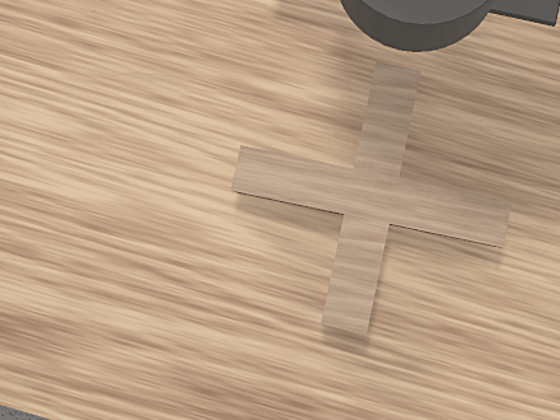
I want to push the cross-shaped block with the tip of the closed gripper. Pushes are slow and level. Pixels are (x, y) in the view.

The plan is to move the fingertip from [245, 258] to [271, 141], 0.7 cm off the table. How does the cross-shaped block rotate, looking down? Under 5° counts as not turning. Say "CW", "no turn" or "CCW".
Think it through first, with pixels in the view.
In the view, it goes mostly up.
The center of mass is at [371, 197].
The push's line passes left of the center of mass.
Pushing up, left of the center of mass, turns it clockwise.
Answer: CW
